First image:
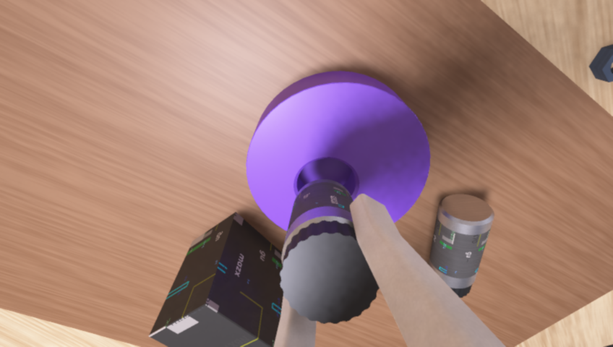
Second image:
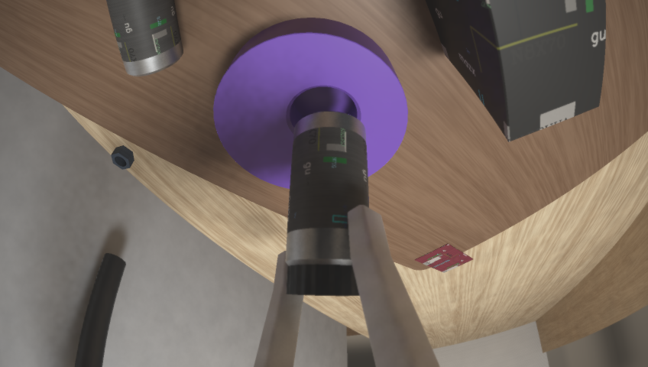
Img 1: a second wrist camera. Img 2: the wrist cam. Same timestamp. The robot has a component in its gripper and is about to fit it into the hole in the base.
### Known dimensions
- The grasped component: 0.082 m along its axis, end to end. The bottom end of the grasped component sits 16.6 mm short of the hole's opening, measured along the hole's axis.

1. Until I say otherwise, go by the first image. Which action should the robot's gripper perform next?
Tilt the component's back end 19.6 degrees away from the camera, pivoting on its leading end. Move the component 3.2 mm right and 4.6 mm toward the camera. Then guide it straight in.
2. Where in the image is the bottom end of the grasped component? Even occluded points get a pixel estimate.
(323,207)
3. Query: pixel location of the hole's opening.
(326,186)
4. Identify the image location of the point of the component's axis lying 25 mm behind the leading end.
(324,221)
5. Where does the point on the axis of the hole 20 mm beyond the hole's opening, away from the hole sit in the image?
(328,204)
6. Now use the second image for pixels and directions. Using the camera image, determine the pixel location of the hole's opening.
(323,118)
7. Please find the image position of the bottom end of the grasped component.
(329,129)
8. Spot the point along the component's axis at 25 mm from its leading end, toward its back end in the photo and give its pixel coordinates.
(329,173)
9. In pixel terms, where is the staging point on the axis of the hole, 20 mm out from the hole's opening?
(323,140)
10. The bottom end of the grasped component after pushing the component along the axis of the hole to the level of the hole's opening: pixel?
(329,111)
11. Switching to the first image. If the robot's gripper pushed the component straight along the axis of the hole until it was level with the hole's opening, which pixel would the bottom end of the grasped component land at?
(322,192)
